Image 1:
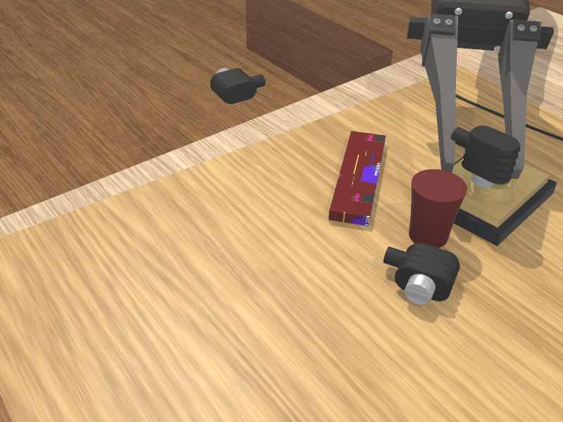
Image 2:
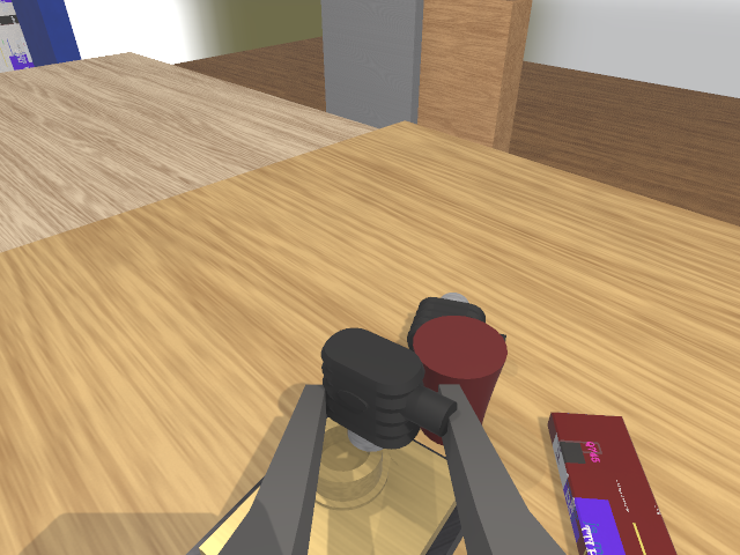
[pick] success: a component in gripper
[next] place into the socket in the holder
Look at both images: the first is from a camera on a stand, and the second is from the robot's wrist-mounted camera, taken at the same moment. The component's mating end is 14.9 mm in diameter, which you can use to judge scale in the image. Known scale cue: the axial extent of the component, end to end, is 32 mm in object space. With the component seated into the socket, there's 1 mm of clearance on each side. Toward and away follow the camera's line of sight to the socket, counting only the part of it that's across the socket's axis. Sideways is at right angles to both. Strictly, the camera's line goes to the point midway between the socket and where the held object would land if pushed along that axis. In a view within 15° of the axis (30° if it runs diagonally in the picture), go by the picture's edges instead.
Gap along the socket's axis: 0.5 mm
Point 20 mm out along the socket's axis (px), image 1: x=503, y=151
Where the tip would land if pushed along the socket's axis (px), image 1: x=483, y=181
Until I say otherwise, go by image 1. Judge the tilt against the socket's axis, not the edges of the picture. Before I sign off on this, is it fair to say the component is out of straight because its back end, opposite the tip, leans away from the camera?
No
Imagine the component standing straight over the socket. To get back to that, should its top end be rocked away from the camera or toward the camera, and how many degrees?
Away from the camera, 3 degrees.
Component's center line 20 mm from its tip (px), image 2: x=371, y=386
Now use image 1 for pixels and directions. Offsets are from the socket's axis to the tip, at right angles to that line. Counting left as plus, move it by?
-7.0 mm
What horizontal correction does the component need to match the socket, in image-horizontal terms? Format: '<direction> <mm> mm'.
right 7.0 mm
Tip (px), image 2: x=371, y=433
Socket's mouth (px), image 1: x=496, y=178
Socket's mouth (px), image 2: x=343, y=447
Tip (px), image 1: x=483, y=180
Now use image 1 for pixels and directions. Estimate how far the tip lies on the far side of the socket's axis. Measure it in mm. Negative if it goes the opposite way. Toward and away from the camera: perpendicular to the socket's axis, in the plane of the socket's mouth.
-6.8
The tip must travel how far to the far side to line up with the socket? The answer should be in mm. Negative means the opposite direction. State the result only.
6.8
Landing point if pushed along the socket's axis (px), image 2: x=371, y=434
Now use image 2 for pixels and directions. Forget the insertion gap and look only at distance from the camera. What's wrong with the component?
Too far from the camera.
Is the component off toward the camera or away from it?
away
